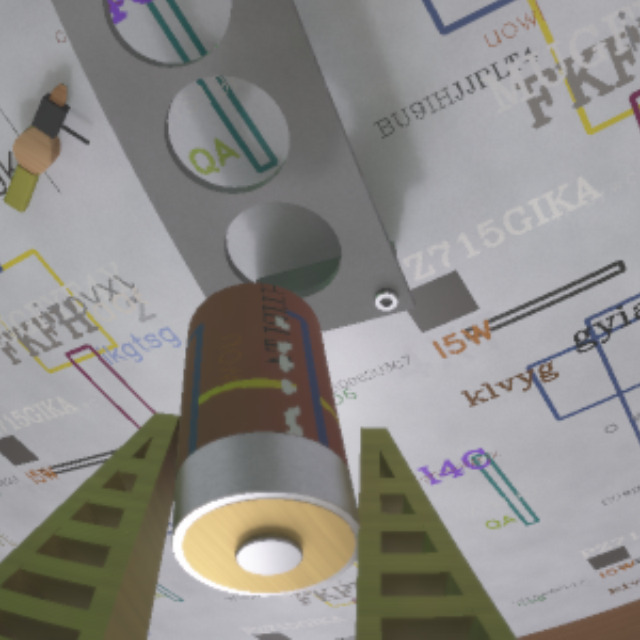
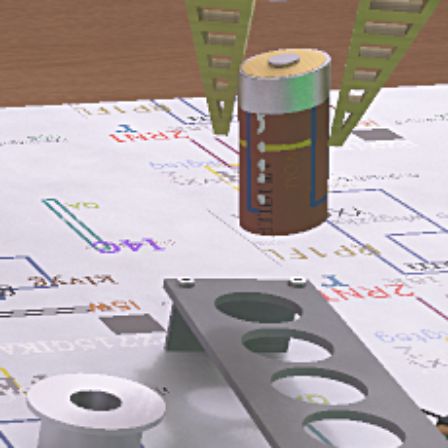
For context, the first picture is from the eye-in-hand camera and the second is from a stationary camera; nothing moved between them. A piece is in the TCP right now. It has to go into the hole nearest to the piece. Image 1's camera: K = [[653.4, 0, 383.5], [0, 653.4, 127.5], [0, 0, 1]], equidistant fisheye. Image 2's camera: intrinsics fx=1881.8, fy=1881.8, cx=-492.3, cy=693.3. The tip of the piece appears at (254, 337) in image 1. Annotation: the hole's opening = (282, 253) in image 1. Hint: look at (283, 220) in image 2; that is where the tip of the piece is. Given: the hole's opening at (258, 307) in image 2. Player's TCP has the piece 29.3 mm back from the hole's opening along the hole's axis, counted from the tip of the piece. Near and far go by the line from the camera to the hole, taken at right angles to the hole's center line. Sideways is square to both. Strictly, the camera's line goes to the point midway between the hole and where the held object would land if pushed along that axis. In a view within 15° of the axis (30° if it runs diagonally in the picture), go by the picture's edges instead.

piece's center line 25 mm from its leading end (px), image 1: (259, 427)
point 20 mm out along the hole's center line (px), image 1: (270, 308)
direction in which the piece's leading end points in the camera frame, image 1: [-0.19, -0.32, 0.93]
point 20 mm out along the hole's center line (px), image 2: (271, 247)
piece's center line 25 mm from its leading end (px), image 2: (283, 143)
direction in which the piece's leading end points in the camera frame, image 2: [0.22, 0.81, 0.54]
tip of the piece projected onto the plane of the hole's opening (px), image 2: (264, 308)
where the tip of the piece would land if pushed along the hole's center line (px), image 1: (274, 252)
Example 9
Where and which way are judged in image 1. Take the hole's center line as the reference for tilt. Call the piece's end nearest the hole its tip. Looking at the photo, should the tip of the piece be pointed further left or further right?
It should be pointed further right.
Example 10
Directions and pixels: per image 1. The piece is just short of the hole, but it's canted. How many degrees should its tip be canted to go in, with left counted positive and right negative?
-9°
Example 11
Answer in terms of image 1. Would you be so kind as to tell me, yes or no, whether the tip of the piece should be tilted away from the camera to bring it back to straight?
No
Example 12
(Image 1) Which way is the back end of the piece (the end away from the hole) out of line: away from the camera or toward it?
Toward it
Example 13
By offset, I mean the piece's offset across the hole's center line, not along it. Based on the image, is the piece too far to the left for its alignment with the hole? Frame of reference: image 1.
Yes
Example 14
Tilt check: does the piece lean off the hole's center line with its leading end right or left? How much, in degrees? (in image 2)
11 degrees right
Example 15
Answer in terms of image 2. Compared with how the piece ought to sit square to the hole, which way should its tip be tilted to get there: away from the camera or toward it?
Toward it
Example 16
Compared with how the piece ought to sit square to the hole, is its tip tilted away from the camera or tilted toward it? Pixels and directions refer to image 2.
Away from the camera
